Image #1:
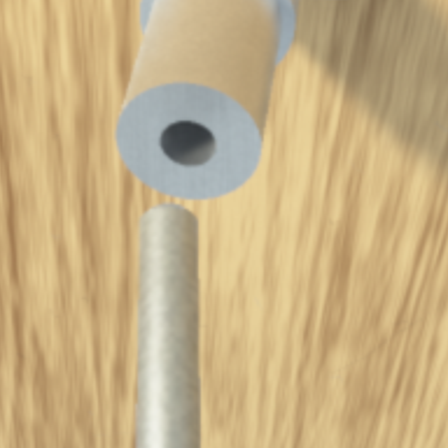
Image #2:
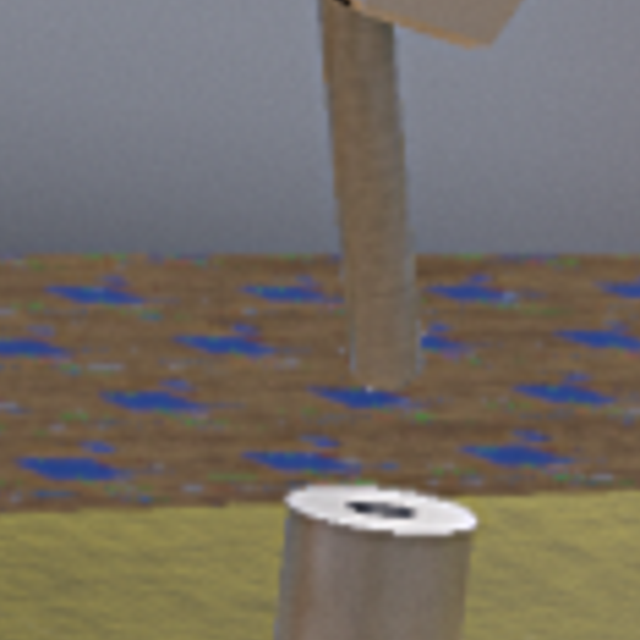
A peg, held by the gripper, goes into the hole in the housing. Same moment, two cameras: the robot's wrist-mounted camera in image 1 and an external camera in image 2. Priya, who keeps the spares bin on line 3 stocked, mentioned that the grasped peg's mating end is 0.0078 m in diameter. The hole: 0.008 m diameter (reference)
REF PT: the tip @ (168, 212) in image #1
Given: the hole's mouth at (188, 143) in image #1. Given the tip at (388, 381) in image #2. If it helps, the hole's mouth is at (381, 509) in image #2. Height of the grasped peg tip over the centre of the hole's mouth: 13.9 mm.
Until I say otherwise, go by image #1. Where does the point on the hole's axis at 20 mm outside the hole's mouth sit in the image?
(165, 241)
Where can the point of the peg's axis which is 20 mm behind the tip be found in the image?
(168, 352)
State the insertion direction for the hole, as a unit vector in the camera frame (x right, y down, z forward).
[0.16, -0.73, 0.66]
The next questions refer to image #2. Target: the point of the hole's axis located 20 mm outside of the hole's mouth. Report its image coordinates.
(402, 325)
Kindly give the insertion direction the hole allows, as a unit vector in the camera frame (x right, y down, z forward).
[-0.12, 0.95, 0.29]
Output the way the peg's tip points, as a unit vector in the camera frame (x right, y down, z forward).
[0.07, 0.82, 0.57]
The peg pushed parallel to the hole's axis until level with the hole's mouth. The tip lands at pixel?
(374, 508)
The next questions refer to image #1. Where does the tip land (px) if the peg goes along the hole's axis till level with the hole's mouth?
(184, 146)
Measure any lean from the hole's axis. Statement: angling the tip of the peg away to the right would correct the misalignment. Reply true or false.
true
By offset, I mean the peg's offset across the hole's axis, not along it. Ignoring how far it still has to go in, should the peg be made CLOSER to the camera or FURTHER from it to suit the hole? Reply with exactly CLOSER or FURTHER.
CLOSER
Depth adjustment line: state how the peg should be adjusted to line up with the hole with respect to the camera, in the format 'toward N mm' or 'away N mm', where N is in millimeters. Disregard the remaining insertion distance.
toward 0.7 mm
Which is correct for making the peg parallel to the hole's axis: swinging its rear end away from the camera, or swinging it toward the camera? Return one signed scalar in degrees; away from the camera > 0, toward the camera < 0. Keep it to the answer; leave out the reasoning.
-17
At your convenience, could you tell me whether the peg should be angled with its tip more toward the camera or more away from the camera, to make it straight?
Away
